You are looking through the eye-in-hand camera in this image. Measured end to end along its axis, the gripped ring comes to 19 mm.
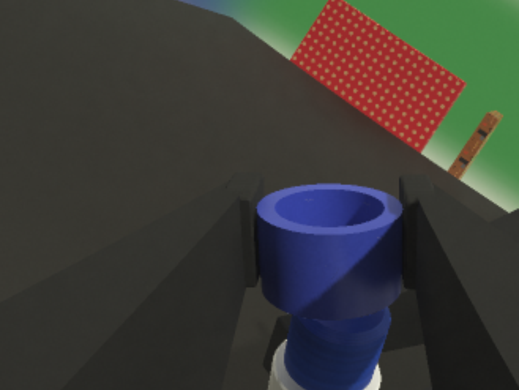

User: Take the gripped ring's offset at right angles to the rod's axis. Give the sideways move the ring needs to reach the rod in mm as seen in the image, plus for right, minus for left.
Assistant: +4 mm

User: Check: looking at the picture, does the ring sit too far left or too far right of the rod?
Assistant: Too far left

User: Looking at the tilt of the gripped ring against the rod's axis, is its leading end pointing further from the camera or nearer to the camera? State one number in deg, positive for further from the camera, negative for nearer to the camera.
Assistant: -13

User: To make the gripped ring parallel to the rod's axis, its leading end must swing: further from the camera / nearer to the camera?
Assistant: further

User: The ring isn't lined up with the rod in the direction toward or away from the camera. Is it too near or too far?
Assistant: Too near

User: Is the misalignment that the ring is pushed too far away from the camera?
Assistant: No

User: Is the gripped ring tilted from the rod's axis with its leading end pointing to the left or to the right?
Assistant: right
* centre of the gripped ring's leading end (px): x=331, y=286
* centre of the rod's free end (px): x=344, y=304
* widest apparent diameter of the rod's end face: 81 px
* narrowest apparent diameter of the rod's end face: 53 px
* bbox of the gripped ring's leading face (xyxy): [261, 257, 401, 321]
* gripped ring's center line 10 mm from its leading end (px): x=330, y=244
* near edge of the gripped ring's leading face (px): x=317, y=320
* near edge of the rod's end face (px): x=338, y=331
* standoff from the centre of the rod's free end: 7 mm
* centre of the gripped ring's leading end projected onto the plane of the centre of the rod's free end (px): x=325, y=308
